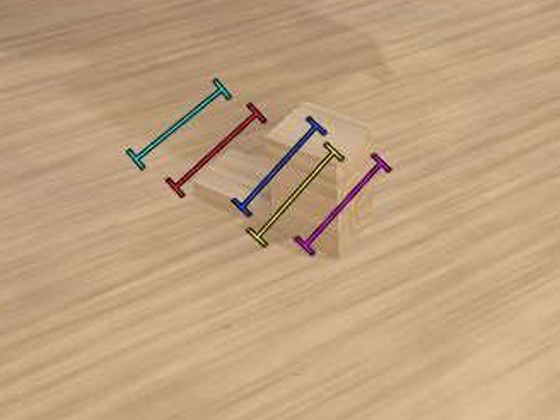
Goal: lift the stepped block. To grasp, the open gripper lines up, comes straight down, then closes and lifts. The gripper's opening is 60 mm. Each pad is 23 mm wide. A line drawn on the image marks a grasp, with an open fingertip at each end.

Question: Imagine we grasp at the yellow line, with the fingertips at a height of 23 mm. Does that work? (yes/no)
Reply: yes
